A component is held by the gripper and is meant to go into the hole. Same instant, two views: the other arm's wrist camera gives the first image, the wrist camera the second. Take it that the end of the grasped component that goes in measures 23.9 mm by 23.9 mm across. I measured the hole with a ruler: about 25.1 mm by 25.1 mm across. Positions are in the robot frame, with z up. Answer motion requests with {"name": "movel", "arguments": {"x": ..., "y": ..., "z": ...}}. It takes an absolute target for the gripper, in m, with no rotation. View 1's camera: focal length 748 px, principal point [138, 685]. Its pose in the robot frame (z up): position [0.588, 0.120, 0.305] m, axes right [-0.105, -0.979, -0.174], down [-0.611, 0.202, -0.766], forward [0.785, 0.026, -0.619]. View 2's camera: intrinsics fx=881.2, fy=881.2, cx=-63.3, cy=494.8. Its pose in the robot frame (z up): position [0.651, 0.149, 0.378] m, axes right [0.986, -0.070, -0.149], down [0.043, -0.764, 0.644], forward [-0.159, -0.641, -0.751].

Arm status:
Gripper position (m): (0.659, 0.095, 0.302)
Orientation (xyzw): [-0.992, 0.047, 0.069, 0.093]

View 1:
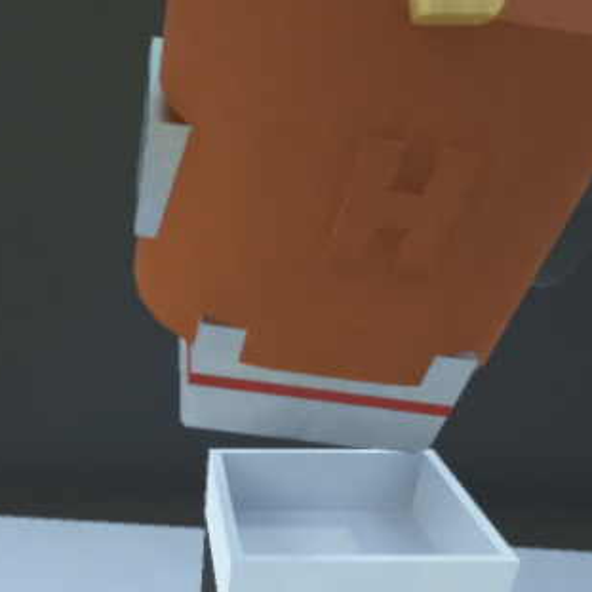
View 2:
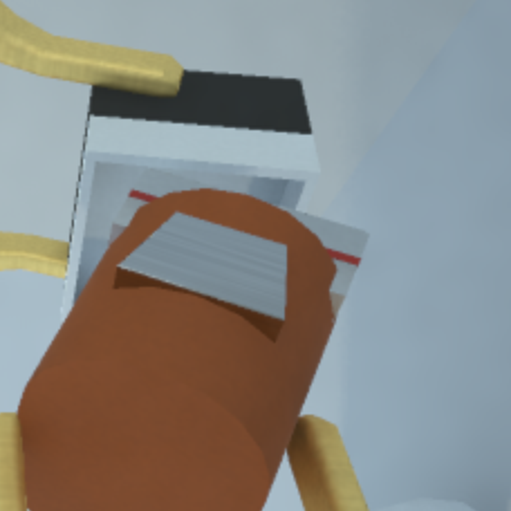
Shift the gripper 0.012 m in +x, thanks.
{"name": "movel", "arguments": {"x": 0.671, "y": 0.095, "z": 0.302}}
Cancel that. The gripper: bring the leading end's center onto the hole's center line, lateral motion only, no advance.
{"name": "movel", "arguments": {"x": 0.654, "y": 0.089, "z": 0.301}}
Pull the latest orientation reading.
[-0.992, 0.047, 0.069, 0.093]
